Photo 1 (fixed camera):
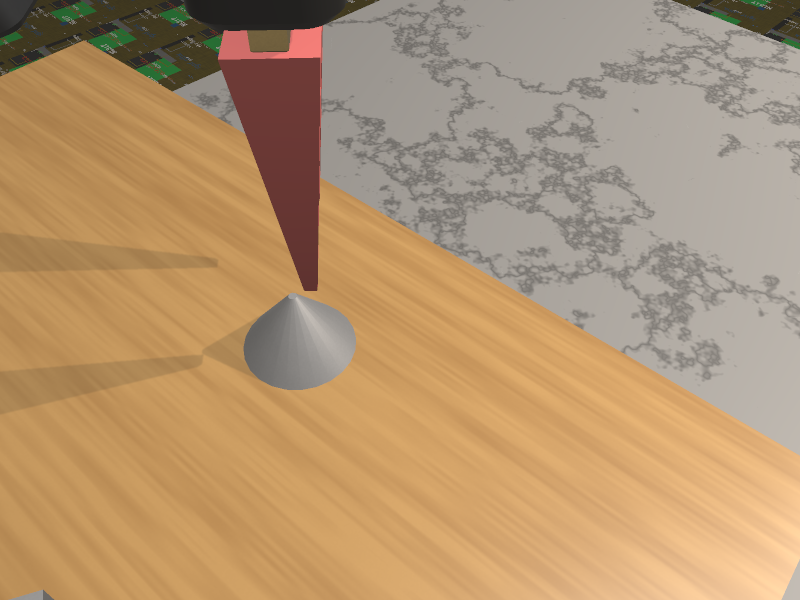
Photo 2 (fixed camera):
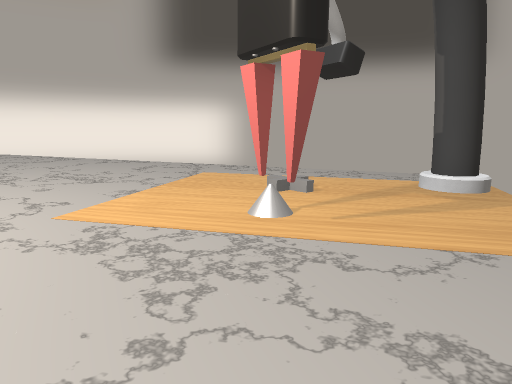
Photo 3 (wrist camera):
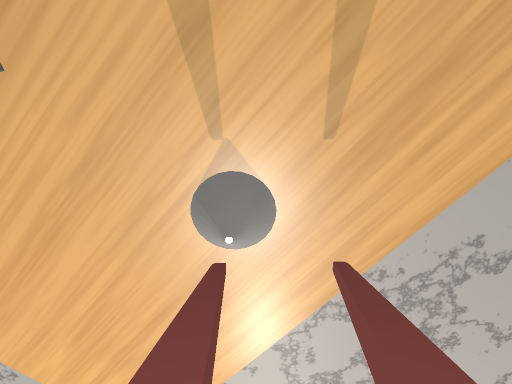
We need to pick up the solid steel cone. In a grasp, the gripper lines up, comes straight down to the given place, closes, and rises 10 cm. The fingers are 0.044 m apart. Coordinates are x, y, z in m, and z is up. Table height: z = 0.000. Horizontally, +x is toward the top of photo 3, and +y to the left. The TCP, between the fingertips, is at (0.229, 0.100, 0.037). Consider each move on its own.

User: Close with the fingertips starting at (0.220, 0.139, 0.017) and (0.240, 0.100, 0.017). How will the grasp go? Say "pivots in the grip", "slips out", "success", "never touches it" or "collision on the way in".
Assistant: slips out

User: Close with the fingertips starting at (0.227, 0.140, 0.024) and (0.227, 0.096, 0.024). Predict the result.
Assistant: The fingers miss it, and close on air.

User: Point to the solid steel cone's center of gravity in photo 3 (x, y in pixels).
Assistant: (232, 218)
